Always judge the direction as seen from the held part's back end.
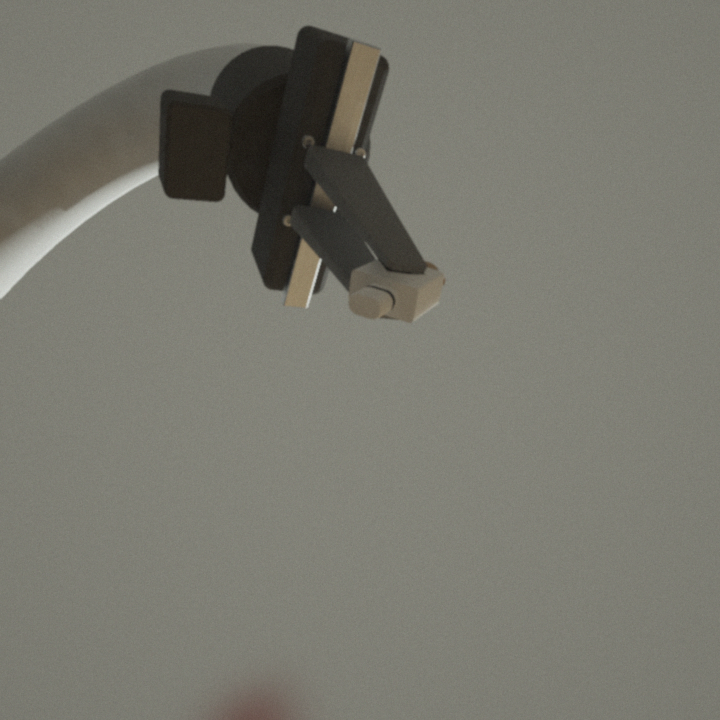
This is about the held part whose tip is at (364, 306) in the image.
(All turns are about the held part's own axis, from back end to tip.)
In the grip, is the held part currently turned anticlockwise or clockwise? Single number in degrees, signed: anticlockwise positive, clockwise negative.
-11
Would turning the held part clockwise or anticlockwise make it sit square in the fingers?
Anticlockwise
